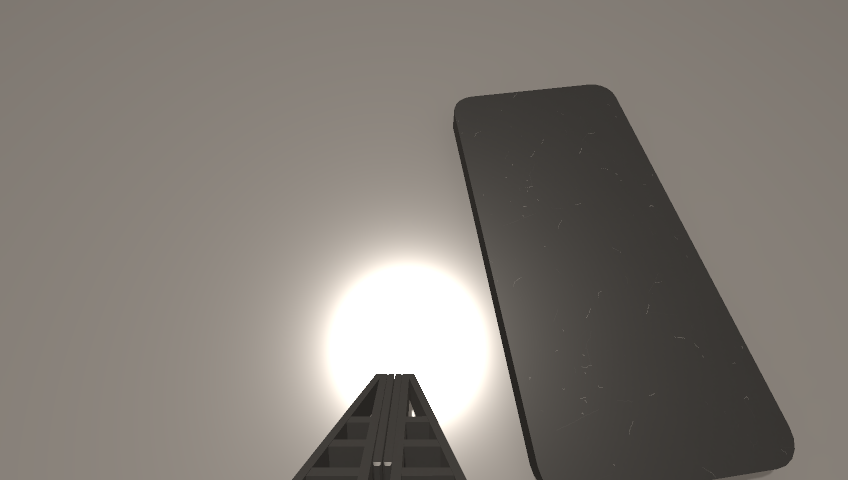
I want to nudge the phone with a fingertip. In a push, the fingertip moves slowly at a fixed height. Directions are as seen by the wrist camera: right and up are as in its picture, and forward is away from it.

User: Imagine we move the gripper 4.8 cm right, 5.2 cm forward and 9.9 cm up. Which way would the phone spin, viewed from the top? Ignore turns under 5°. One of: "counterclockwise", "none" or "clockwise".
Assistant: clockwise
